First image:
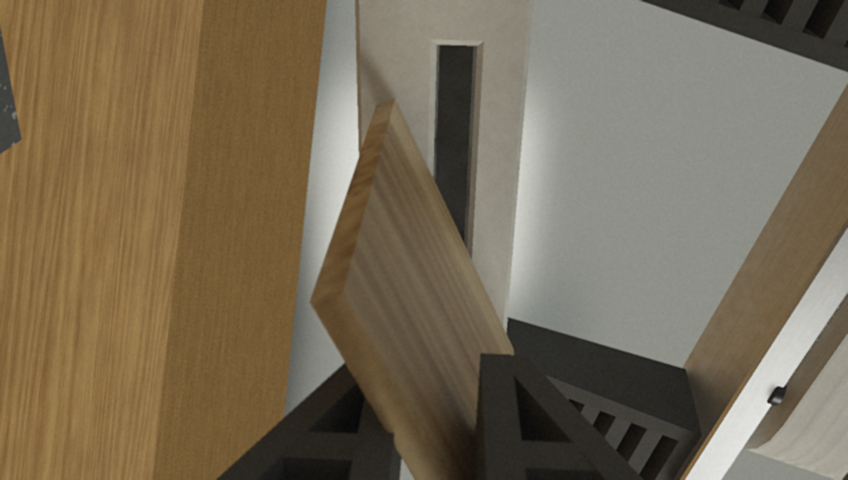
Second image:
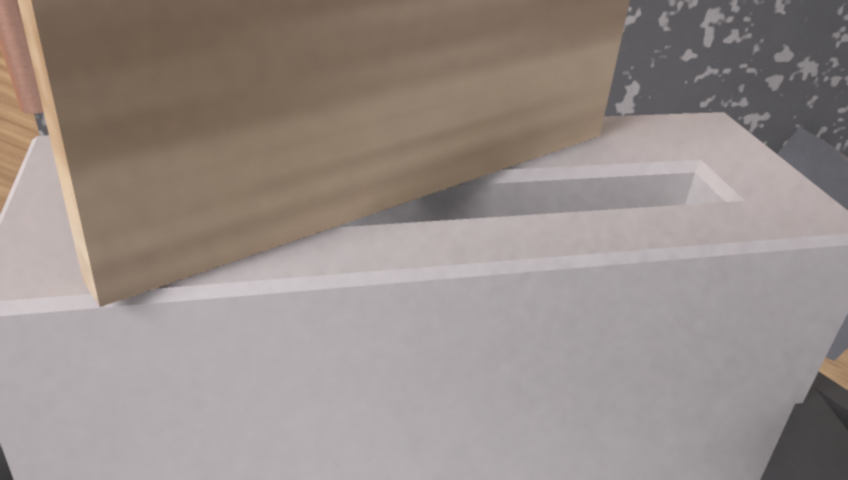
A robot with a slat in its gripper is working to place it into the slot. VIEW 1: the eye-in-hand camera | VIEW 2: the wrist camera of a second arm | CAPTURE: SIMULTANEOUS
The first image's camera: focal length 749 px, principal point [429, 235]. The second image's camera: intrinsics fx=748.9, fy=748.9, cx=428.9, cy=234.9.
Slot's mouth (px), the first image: [450, 208]
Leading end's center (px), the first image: [449, 235]
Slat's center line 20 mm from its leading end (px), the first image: [447, 320]
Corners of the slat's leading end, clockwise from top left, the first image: [375, 105], [395, 97], [513, 347], [495, 353]
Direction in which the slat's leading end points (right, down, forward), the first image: [0.04, -0.45, 0.89]
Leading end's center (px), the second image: [391, 196]
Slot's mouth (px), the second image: [447, 195]
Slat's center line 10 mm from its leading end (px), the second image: [399, 55]
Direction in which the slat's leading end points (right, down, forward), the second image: [-0.07, 0.83, 0.56]
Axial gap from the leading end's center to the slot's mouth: 0 mm
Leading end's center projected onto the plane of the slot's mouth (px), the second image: [391, 198]
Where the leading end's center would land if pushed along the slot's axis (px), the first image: [449, 235]
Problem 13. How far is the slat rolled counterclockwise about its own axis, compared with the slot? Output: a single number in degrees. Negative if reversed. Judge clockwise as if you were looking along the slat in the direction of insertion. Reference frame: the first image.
25
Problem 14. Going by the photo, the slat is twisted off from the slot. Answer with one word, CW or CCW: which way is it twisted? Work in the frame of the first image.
CCW
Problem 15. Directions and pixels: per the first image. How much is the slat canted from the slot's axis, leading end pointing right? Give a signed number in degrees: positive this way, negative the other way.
0
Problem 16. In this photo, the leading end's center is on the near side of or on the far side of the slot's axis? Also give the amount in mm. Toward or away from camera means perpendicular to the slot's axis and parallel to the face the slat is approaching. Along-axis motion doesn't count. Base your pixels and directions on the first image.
4 mm to the far side
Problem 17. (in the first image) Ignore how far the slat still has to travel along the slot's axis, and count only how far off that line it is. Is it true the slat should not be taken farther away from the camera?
Yes
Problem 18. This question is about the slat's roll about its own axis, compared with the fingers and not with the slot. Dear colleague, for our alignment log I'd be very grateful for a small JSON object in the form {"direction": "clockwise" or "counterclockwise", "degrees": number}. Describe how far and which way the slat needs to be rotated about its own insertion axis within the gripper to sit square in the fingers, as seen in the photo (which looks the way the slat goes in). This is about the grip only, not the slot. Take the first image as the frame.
{"direction": "clockwise", "degrees": 25}
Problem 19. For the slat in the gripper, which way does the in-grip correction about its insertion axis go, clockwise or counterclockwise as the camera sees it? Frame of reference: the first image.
clockwise
